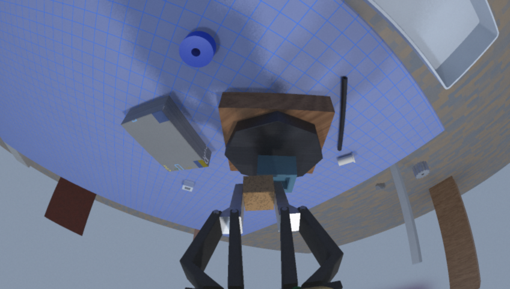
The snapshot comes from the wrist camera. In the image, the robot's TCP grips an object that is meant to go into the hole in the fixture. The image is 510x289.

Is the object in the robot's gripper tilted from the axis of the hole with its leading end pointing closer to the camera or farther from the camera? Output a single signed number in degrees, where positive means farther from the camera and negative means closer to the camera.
14
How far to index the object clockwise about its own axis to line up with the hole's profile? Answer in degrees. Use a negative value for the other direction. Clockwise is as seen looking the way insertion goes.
2
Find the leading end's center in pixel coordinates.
[258, 185]
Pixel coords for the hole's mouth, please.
[275, 184]
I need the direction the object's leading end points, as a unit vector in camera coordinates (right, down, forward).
[-0.02, -0.60, 0.80]
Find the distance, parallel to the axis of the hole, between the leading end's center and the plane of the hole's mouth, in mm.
13.1 mm
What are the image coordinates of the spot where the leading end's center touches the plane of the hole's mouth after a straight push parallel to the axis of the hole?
[258, 174]
